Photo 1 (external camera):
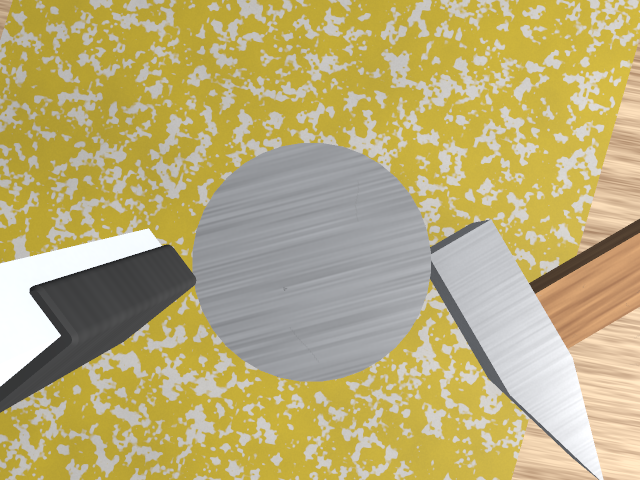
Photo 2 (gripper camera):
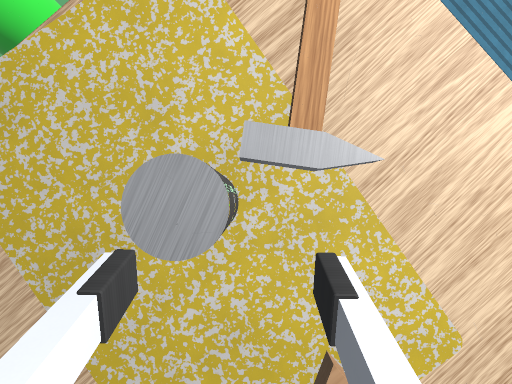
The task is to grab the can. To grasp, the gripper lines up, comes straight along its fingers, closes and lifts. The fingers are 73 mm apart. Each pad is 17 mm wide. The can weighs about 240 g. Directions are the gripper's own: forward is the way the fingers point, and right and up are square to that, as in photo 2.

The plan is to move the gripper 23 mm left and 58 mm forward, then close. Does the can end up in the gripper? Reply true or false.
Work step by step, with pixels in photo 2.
Open fingertips: (129, 223) and (257, 225)
Their height above the table: 106 mm
Way in: clear.
The fingers overlap it by 31 mm from their tips.
Width at the pads: 52 mm
Once gripped, the pads press on it about 5° from head-on.
Weight: about 240 g
Center of mass: (196, 204)
The pads can hold that.
Answer: true
